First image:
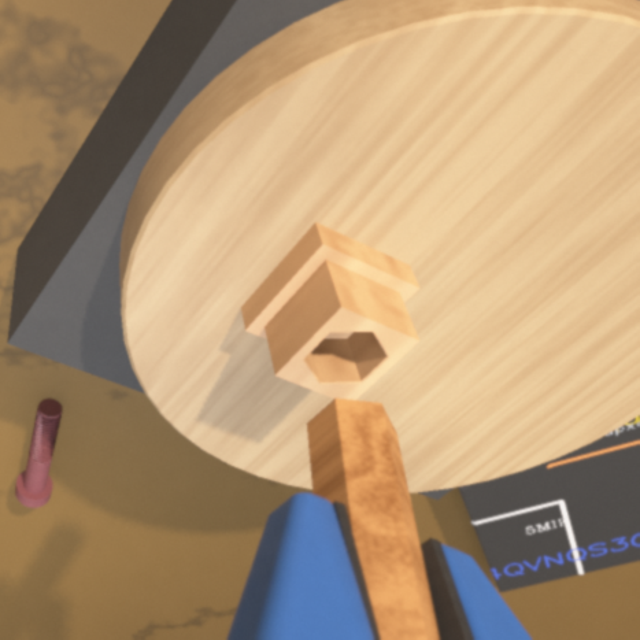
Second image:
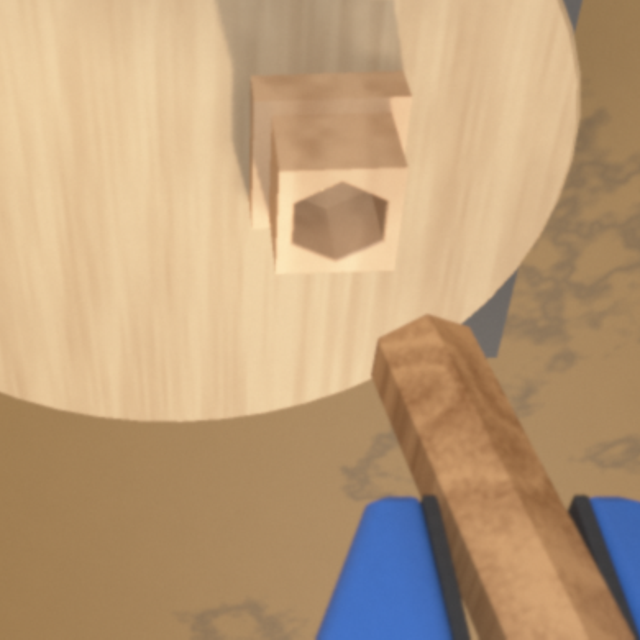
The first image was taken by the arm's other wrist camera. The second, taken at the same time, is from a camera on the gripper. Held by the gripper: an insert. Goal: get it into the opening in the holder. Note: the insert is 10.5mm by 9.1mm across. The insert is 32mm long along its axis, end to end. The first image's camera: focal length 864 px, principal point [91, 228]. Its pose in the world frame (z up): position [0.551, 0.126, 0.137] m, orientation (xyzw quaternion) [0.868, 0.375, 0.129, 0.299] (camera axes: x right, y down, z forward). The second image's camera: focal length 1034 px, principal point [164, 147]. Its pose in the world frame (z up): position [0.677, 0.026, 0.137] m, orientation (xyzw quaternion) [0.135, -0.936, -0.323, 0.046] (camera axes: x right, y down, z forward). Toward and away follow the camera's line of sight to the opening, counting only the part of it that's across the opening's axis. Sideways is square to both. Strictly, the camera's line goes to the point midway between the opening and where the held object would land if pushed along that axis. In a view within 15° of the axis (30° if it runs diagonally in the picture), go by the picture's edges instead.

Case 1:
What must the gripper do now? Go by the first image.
Tilt the insert's rear end 6 degrees right and 7 degrees farther from the camera, pivoting on its tip. Roll it 2 degrees counterclockwise, as seen from its rear end. Shift the insert 1.9 mm right and 5.9 mm farther from the camera. Then guide it straight in.
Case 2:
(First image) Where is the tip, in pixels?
[351, 426]
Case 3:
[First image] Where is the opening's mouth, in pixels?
[346, 358]
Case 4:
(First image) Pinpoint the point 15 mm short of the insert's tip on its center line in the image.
[366, 531]
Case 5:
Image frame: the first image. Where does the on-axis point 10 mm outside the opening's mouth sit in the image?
[364, 415]
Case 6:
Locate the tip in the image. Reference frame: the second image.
[418, 349]
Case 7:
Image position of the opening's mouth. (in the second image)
[339, 223]
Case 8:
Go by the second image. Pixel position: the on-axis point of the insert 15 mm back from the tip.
[481, 483]
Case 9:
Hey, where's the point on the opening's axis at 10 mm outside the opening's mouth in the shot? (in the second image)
[352, 290]
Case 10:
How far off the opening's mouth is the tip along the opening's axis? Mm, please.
15.7 mm
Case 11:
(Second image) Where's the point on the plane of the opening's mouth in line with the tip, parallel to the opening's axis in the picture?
[390, 238]
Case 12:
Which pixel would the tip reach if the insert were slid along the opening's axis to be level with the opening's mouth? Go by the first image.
[323, 333]
